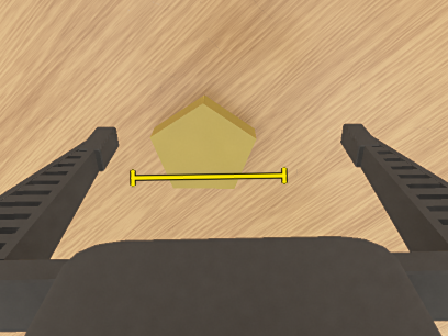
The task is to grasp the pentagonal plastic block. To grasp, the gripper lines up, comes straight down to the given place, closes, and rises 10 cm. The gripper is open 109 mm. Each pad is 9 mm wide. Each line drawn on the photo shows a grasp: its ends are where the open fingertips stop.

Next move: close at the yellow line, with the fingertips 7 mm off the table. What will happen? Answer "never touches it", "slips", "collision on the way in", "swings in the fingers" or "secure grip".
secure grip
